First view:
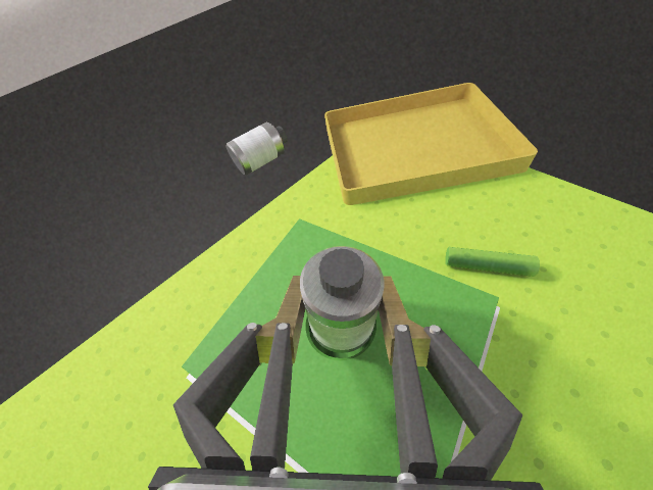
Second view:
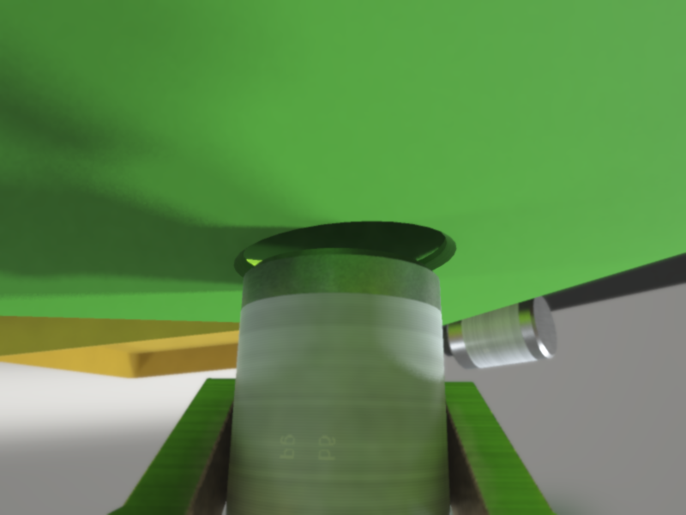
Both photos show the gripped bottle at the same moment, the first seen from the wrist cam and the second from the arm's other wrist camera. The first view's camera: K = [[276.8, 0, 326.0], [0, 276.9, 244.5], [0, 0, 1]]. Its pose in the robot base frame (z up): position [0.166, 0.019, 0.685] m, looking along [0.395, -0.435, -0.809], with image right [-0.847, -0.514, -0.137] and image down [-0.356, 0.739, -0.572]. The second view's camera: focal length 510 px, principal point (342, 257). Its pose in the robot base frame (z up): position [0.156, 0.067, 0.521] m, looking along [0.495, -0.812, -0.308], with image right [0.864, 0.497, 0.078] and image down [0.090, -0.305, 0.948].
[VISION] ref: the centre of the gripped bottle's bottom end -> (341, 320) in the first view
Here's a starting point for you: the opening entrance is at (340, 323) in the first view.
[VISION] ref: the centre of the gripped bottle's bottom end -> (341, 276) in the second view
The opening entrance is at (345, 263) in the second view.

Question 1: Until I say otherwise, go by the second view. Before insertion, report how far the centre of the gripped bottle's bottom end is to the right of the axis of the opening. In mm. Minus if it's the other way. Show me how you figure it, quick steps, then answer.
Leading end at (341, 276), opening at (345, 263)
Gap along the axis ≈ 3.2 mm
Pushed straight in, it lands at (340, 263)
Its miss has a component of 4.9 px to the left
Scale that way ≈ 4.13 px/mm
Offset = 4.9 / 4.13 = 1.2 mm
Answer: -1.2
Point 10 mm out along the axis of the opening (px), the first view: (339, 318)
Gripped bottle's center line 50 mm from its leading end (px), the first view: (341, 290)
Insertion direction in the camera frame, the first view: [0.14, 0.57, 0.81]
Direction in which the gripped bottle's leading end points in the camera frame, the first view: [0.05, 0.58, 0.81]
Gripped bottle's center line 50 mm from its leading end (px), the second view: (338, 505)
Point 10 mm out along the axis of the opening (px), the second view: (349, 303)
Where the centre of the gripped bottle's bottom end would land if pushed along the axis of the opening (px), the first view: (342, 322)

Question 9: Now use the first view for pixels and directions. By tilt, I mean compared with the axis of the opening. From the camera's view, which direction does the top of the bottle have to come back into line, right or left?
Left

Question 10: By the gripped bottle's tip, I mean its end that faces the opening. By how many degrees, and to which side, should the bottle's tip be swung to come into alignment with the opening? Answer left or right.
5 degrees, right
